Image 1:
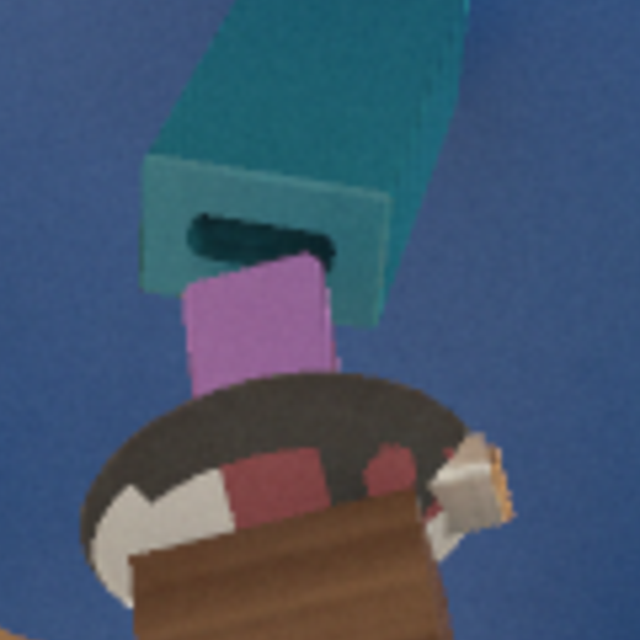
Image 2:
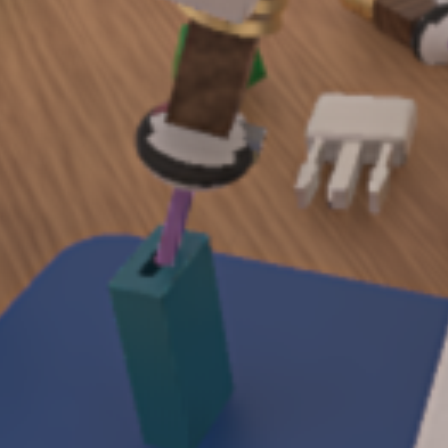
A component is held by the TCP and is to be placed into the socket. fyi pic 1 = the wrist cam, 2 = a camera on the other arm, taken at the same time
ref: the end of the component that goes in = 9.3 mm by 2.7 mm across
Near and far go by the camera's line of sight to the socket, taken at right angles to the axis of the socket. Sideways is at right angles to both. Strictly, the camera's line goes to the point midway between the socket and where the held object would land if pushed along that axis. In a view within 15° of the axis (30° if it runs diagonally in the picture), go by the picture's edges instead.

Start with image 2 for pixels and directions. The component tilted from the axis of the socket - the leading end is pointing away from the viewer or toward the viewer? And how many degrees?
7° toward
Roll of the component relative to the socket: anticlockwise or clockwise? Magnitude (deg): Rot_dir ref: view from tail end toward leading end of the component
18° anticlockwise
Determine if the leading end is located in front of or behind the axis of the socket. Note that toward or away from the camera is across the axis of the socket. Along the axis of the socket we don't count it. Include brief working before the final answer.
Image 2: leading end at [168, 251], socket at [159, 257]
Image 1: leading end at [253, 282], socket at [260, 245]
Let g be the gap along the axis, d the offset away from image 2's camera, and s the offset to the right in image 2
s ≈ 1.5 mm
In image 2 it looks 0.6 mm out along the axis: 0.78 g + 0.62 d = 0.6
In image 1 it looks 2.3 mm out along the axis: 0.47 g - 0.72 d + 0.52 s = 2.3
Solving: g = 1.6 mm, d = -1.1 mm
Answer: In front
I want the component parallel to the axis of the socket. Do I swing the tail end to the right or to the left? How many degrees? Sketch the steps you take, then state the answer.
Leading end at [168, 251]
30 mm back along its center line: [212, 84]
If it were straight, that would be at [138, 95]
The difference has a component of 74.8 px to the right
At about 6.93 px/mm, that's 74.8 / 6.93 = 10.8 mm
Its tail end leans asin(10.8 / 30) = 21° that way, so its leading end points to the left
Answer: 21° left
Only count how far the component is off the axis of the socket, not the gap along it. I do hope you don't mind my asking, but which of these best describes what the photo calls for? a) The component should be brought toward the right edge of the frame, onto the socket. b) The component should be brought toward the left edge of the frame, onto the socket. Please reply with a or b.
b
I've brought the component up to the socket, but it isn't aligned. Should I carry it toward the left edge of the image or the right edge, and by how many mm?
The left edge, 1.5 mm
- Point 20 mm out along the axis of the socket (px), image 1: [192, 394]
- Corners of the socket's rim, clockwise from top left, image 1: [189, 211], [336, 235], [332, 280], [186, 256]
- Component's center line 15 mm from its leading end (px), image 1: [274, 447]
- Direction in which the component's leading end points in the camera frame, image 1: [-0.10, -0.81, 0.57]
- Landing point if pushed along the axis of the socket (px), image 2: [169, 259]
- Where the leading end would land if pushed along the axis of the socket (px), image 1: [258, 271]
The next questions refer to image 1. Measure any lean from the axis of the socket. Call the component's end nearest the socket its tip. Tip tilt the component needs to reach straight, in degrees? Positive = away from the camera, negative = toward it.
+8°
